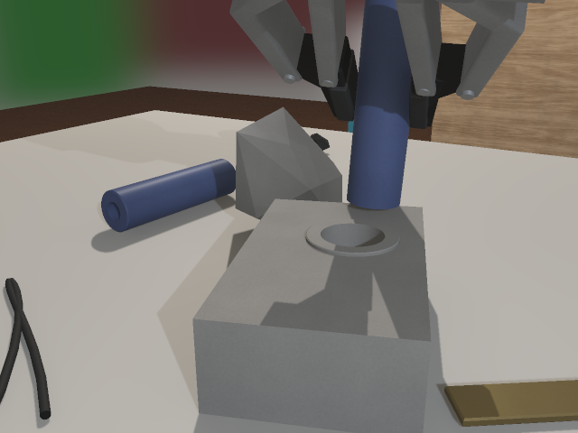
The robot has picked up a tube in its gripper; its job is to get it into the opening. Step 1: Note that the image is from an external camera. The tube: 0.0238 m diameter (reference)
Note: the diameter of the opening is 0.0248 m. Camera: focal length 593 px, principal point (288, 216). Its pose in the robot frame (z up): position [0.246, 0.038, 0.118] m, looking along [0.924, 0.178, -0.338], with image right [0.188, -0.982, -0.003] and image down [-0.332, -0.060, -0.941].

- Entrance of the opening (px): (352, 234)
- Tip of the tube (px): (373, 200)
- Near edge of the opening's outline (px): (351, 246)
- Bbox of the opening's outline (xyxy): [320, 223, 384, 246]
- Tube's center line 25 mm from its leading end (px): (379, 146)
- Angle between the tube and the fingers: 57°
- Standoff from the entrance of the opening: 0.8 mm
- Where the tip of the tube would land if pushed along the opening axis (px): (373, 202)

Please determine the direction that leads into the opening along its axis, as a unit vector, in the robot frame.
[0.00, 0.00, -1.00]

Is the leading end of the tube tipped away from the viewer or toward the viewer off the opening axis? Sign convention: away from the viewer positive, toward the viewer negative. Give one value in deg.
-1

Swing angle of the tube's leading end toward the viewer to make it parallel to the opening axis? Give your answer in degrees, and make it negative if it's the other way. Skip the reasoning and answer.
-1

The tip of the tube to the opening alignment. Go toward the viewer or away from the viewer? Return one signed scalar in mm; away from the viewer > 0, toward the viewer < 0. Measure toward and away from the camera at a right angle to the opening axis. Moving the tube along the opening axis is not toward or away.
-40.4

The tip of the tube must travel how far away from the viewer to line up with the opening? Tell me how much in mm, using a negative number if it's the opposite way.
-40.4

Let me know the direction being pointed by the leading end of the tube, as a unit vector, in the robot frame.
[-0.01, 0.06, -1.00]

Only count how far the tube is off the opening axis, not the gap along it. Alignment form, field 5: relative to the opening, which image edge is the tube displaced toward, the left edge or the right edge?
Right edge

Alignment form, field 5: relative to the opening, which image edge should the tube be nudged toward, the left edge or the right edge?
Left edge

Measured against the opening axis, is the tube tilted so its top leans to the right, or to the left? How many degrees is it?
3° right
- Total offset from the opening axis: 41.2 mm
